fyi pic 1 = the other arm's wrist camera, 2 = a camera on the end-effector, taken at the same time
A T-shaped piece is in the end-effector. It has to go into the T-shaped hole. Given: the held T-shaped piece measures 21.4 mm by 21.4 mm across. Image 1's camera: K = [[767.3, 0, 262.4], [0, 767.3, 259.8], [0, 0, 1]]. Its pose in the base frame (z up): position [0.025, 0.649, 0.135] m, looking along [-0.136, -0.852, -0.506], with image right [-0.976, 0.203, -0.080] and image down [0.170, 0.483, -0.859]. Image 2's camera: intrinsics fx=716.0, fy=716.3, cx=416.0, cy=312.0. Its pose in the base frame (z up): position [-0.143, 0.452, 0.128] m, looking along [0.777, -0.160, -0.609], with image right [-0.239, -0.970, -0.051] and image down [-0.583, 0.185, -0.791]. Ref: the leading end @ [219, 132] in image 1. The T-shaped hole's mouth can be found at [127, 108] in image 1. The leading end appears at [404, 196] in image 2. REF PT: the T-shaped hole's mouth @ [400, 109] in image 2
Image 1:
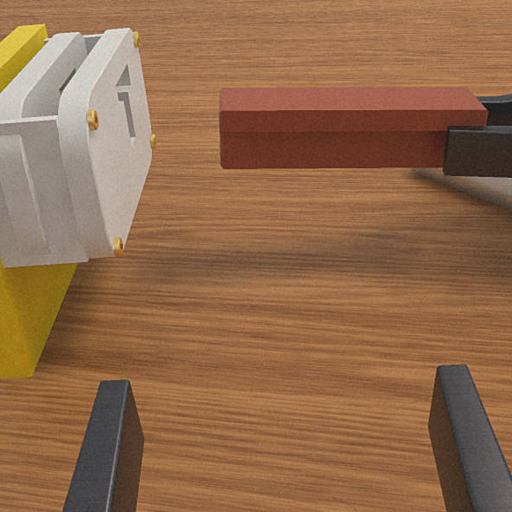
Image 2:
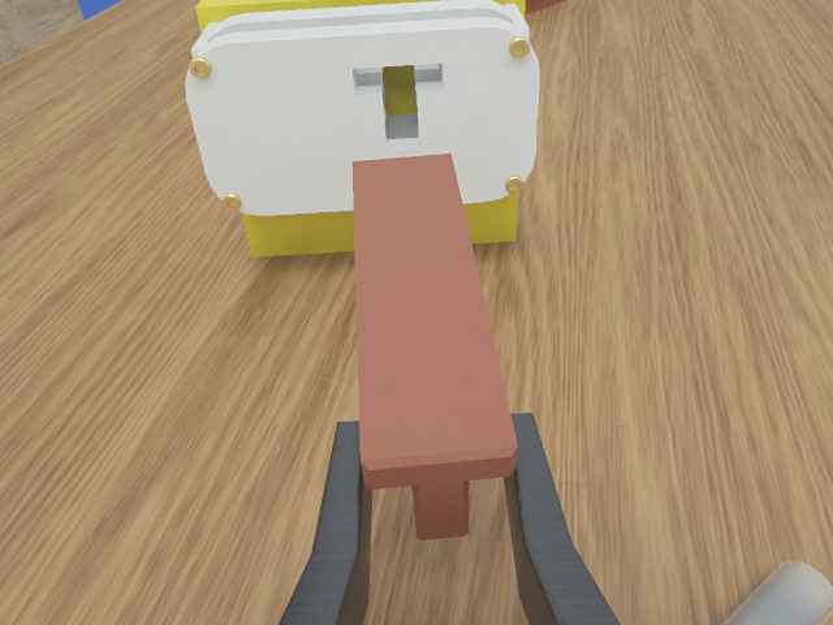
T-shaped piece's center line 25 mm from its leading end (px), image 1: [300, 131]
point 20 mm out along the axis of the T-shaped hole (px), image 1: [192, 103]
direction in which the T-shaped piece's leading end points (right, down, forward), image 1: [-1.00, 0.01, -0.04]
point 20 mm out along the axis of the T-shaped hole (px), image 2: [402, 143]
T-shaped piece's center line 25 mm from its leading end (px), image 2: [412, 265]
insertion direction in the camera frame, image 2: [-0.04, -0.61, 0.79]
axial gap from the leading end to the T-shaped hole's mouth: 27.2 mm
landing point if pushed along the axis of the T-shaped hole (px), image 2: [401, 145]
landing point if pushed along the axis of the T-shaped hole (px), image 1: [133, 138]

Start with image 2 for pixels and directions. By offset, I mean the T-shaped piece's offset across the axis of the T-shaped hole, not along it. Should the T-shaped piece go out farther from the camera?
No

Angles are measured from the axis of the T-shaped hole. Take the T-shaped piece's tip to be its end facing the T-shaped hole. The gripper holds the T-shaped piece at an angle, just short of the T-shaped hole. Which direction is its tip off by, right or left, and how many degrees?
Left, 2 degrees

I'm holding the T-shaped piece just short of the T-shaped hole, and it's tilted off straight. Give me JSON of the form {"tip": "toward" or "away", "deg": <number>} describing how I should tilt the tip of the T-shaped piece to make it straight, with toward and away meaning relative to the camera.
{"tip": "away", "deg": 5}

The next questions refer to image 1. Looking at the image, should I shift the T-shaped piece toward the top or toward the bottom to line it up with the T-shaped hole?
Shift it toward the top of the image.

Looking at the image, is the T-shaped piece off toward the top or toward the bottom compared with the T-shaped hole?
It's off toward the bottom of the image.
